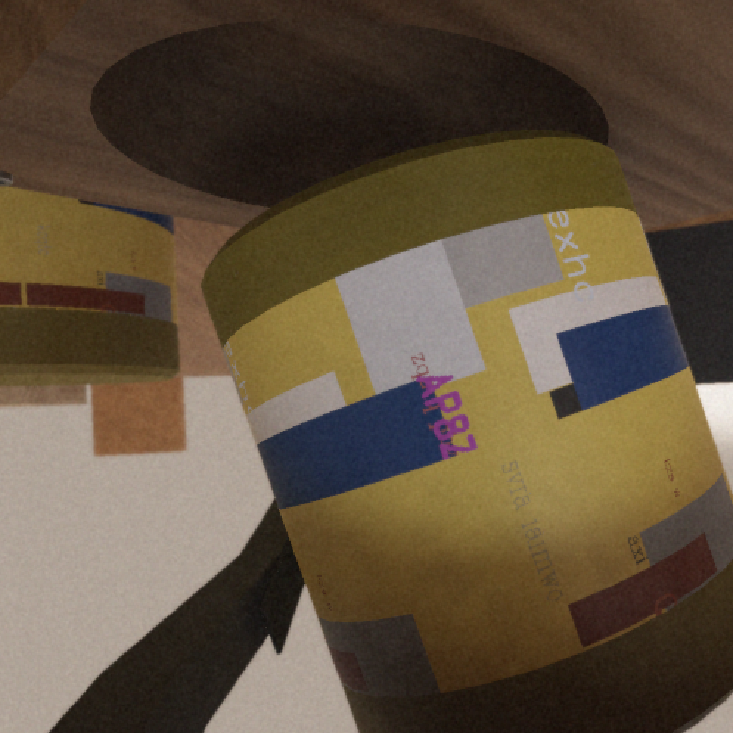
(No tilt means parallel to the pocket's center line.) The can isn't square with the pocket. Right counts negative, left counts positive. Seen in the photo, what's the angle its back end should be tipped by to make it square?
16°
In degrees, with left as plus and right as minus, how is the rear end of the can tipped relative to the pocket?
-16°
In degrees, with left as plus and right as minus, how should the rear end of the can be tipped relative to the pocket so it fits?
+16°
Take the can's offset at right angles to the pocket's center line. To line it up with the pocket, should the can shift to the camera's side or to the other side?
the camera's side
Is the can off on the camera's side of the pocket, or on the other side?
the other side
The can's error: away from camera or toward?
Away from the camera.
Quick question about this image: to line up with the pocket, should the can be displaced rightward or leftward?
It should be displaced leftward.
